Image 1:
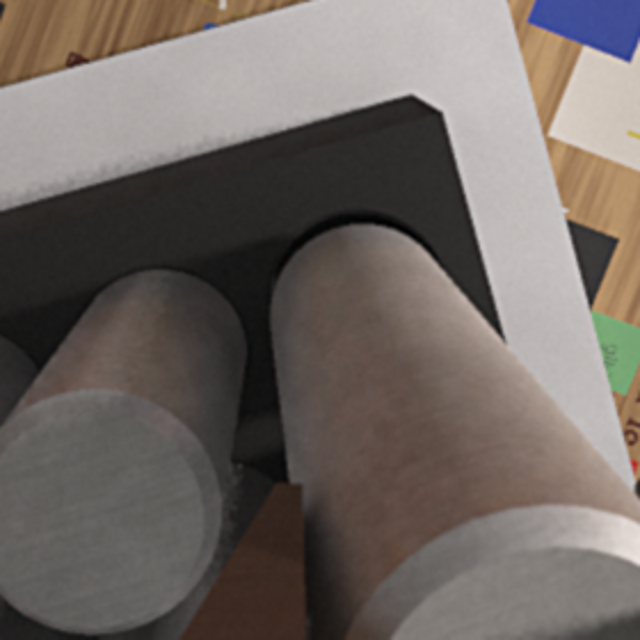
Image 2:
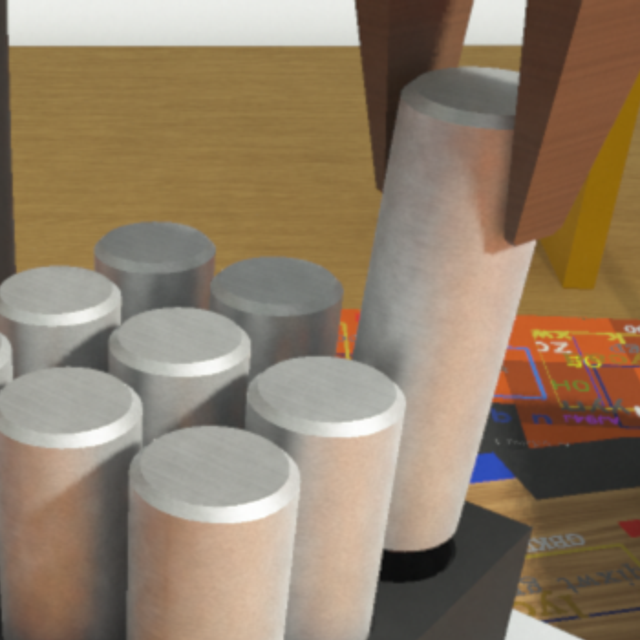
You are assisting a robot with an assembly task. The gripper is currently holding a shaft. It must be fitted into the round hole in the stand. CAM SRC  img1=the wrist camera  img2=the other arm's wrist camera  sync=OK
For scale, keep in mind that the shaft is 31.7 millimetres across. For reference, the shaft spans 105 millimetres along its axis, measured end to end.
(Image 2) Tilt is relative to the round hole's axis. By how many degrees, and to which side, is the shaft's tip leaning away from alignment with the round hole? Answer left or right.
3 degrees, left

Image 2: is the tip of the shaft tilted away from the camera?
yes

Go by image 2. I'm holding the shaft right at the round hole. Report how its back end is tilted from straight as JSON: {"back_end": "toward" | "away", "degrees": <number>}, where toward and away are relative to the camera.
{"back_end": "toward", "degrees": 2}

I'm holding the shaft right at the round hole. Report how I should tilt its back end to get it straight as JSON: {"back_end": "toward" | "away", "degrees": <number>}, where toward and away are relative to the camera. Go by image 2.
{"back_end": "away", "degrees": 2}
